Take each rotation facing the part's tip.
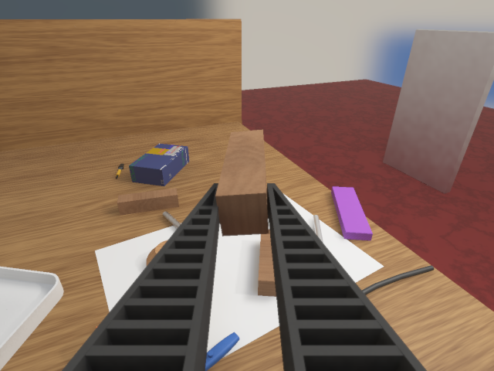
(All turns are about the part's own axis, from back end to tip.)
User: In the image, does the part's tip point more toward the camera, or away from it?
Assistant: away

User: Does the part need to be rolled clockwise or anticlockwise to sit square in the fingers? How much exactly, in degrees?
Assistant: 6 degrees anticlockwise

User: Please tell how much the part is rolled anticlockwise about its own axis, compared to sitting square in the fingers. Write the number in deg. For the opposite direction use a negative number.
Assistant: -6
